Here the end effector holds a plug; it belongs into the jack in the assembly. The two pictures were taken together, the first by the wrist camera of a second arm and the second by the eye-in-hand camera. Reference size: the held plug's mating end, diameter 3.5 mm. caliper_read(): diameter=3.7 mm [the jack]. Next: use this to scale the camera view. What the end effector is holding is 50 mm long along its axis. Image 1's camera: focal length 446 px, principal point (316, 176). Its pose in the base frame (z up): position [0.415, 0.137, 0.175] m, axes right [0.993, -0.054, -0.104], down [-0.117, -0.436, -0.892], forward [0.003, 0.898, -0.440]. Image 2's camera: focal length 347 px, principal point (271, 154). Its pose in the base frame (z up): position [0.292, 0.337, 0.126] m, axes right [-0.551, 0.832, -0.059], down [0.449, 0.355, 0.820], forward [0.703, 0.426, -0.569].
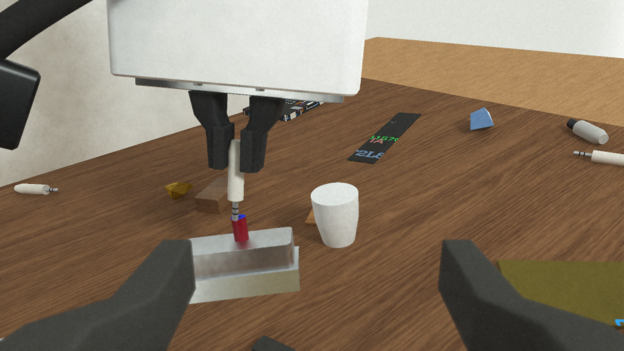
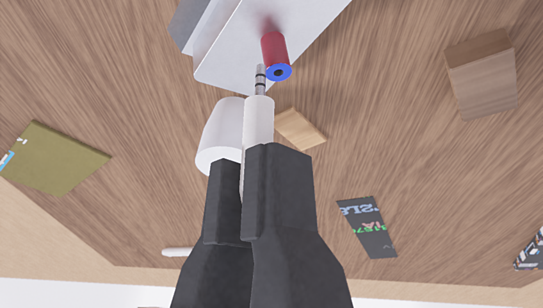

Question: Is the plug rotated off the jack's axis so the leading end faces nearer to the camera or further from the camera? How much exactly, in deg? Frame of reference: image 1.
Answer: Further, 6°
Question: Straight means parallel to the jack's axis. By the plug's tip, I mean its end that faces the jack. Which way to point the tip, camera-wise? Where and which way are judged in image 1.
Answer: Toward the camera.
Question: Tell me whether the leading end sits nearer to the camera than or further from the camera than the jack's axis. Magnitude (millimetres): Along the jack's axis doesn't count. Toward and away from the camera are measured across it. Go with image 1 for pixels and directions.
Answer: Nearer, 7.5 mm
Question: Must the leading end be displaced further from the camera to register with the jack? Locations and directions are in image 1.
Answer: Yes
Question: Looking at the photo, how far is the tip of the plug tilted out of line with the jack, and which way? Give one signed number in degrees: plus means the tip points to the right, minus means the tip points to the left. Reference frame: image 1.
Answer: -10°
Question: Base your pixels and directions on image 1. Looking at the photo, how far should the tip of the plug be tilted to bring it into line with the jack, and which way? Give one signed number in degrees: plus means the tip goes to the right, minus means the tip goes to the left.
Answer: 10°
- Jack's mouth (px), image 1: (238, 216)
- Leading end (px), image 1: (235, 220)
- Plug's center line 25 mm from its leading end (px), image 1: (235, 181)
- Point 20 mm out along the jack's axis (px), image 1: (233, 186)
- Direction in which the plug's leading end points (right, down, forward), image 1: [-0.07, 0.96, 0.28]
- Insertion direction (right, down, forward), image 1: [0.11, 0.97, 0.22]
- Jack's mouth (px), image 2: (278, 72)
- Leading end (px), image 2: (261, 65)
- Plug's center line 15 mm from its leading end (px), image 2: (259, 105)
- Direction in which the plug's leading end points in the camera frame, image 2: [0.03, -0.93, 0.36]
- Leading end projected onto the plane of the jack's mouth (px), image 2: (261, 64)
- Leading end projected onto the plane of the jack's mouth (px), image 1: (235, 220)
